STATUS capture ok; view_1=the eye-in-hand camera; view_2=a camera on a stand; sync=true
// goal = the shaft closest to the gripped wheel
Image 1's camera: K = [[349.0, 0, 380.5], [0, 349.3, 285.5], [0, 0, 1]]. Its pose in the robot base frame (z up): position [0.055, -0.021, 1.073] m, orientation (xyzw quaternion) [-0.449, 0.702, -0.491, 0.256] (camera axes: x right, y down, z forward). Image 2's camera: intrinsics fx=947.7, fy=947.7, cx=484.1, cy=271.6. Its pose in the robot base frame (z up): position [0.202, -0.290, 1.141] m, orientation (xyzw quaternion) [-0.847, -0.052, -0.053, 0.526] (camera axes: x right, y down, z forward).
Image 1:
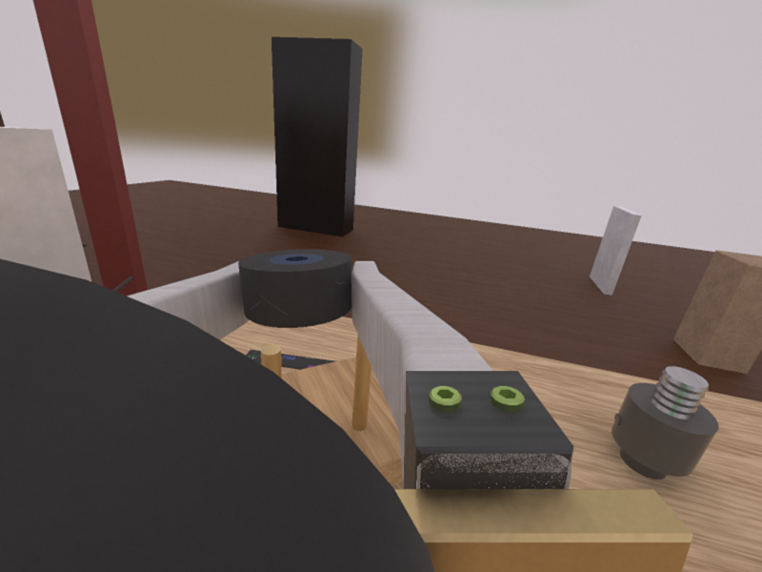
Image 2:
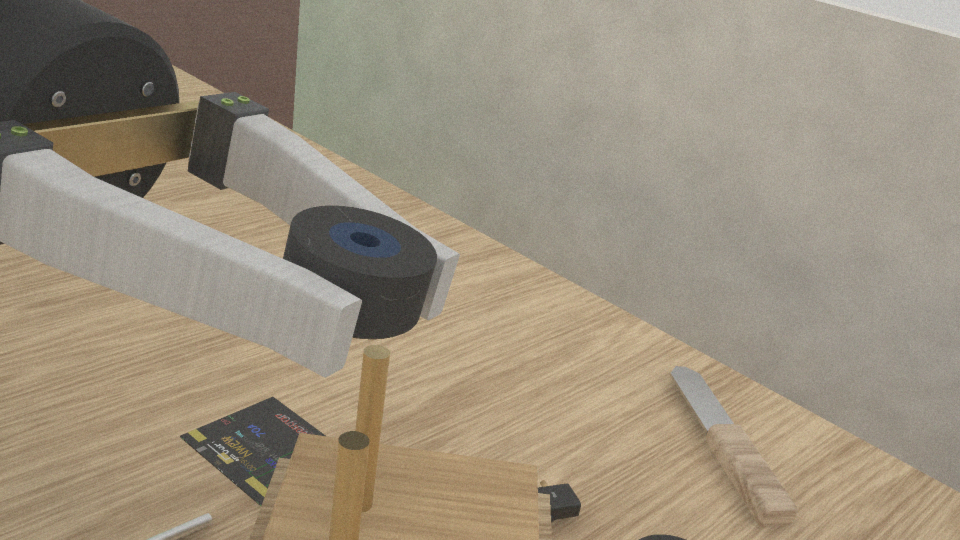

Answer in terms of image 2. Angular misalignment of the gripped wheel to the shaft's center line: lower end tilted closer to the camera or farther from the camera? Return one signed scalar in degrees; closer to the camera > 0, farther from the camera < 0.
0

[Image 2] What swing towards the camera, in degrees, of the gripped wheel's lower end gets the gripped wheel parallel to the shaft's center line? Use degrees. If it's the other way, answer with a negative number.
0

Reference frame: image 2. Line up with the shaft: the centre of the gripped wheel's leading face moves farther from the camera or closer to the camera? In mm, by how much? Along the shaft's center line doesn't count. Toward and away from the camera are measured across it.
9 mm farther

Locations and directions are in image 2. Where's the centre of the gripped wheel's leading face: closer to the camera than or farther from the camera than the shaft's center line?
closer

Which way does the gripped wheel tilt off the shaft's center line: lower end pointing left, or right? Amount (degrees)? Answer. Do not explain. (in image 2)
8° left

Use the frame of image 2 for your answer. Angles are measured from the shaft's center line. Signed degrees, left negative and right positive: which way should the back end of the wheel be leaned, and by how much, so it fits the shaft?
-8°

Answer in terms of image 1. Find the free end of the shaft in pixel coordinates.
(270, 349)

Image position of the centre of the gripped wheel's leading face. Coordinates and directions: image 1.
(300, 308)

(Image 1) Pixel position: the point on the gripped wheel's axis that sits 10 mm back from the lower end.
(298, 283)

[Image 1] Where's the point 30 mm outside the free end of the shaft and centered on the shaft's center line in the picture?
(267, 283)

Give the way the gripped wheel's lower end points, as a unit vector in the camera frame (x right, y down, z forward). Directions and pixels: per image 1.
[0.00, 0.96, 0.28]

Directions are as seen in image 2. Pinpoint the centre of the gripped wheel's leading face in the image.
(349, 300)

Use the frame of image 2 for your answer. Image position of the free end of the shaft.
(376, 351)

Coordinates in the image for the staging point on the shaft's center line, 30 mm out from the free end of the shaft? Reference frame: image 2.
(386, 263)

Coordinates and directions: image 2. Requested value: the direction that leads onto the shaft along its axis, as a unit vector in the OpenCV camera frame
[-0.14, 0.89, 0.44]

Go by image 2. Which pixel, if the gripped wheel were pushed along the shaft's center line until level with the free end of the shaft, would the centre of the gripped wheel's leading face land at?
(342, 365)

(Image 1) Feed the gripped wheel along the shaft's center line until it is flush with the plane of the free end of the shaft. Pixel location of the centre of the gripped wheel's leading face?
(300, 355)

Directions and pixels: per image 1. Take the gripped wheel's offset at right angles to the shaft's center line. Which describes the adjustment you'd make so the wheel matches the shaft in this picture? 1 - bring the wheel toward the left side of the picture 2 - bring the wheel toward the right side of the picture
1

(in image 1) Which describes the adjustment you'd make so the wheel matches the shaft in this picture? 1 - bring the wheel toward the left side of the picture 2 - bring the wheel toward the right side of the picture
1
